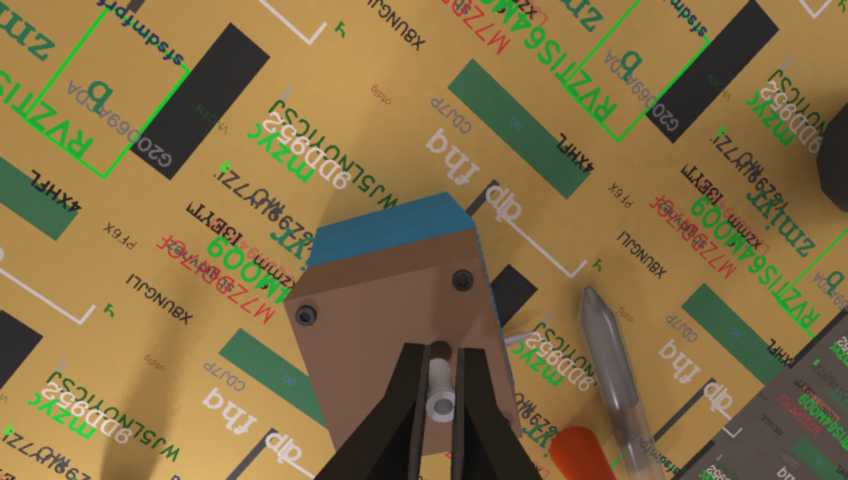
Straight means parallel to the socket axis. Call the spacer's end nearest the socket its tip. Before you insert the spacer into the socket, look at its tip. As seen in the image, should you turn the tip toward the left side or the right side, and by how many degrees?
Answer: The right side, 7 degrees
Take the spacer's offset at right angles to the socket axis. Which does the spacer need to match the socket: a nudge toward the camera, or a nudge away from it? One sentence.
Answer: It needs a nudge toward the camera.
